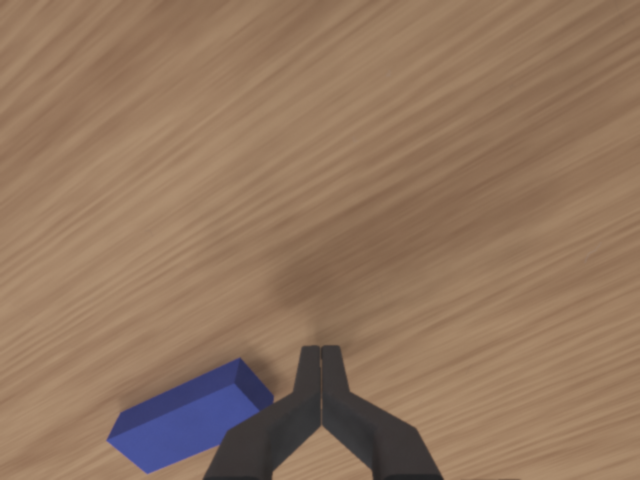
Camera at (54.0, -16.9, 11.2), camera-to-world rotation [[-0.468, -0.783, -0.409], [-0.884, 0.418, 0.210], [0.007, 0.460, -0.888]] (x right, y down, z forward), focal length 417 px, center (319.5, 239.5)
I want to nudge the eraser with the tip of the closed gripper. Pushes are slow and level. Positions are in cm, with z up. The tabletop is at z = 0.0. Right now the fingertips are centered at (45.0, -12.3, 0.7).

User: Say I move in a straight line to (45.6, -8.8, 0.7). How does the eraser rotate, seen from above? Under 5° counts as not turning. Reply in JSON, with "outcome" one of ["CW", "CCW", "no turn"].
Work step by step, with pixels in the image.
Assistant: The push goes from (321, 364) to (223, 388).
In the image, it goes mostly left.
The center of mass is at (192, 417).
The push's line passes above the center of mass.
Pushing left, above the center of mass, turns it counterclockwise.
Answer: {"outcome": "CCW"}
